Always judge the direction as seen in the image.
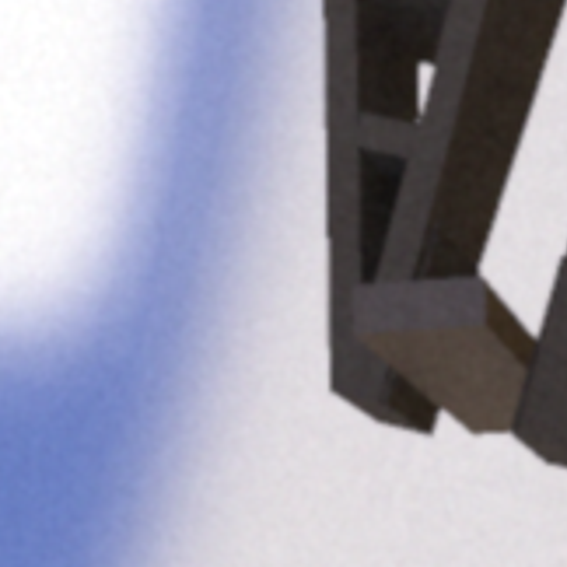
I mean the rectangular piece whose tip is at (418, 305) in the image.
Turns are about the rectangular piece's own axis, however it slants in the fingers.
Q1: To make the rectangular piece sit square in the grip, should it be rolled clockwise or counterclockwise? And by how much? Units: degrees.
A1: Clockwise, 18 degrees
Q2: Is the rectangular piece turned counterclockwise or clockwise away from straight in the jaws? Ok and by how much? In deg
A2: Counterclockwise, 18 degrees
